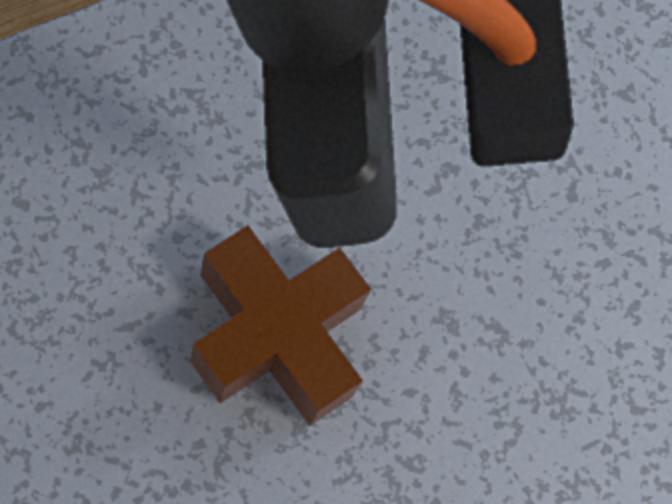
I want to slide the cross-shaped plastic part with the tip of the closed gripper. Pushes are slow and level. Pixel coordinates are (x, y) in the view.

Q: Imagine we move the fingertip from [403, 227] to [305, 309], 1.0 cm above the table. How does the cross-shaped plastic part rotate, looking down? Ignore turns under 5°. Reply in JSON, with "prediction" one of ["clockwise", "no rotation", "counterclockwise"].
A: {"prediction": "no rotation"}
